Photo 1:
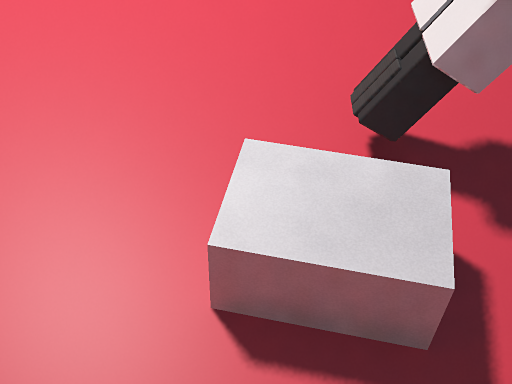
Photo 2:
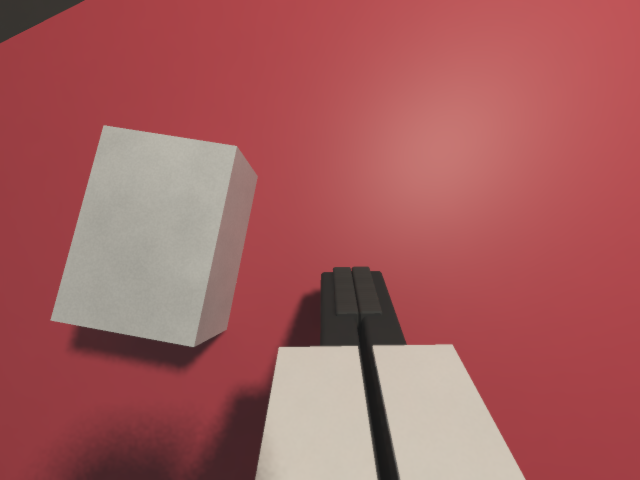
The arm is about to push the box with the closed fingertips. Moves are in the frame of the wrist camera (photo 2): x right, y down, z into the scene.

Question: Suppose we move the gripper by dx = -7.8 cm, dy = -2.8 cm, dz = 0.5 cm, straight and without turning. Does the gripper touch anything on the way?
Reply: Yes

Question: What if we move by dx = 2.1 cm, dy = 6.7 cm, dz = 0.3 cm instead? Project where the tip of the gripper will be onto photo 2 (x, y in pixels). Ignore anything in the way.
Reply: [398, 447]

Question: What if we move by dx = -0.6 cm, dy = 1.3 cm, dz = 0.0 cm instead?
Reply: [336, 321]

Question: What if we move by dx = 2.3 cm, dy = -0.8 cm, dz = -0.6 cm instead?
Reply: [409, 273]
